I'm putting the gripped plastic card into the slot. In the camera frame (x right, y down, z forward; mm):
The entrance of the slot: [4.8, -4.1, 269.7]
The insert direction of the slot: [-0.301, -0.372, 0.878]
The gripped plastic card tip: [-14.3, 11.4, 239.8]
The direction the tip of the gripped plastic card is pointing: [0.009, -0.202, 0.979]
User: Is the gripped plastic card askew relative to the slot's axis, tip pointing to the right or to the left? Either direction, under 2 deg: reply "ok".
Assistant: Right
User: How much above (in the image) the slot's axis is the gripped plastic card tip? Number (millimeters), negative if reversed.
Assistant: -3
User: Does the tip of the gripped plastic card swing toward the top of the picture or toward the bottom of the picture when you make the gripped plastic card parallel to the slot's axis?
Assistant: Up
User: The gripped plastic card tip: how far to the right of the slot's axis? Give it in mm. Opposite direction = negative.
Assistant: -28
